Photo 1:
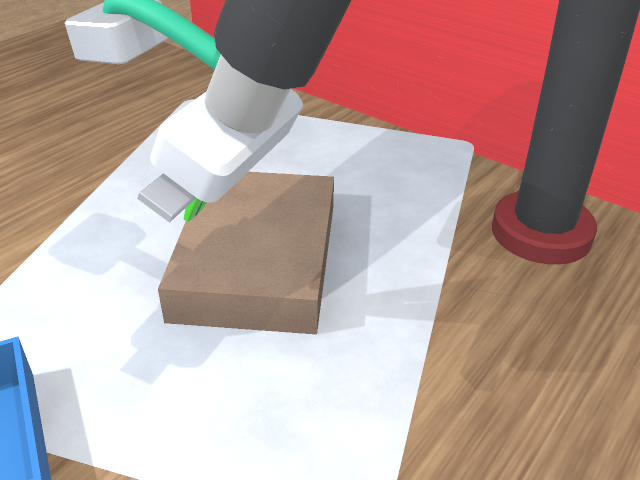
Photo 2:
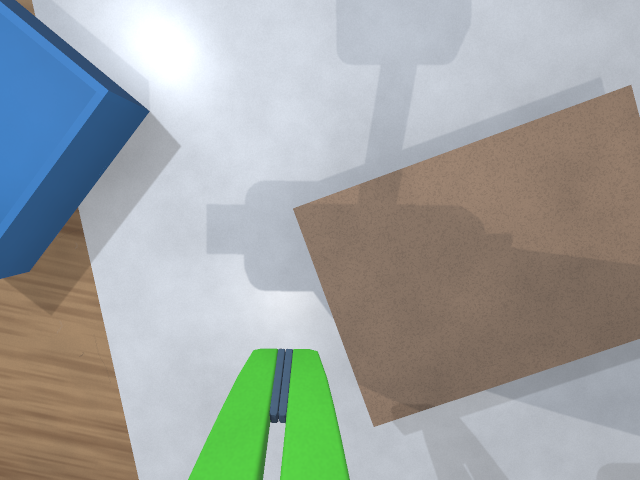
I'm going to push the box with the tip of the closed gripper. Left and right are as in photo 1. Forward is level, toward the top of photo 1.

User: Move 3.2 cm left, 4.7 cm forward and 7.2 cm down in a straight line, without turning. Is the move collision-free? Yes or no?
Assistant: Yes
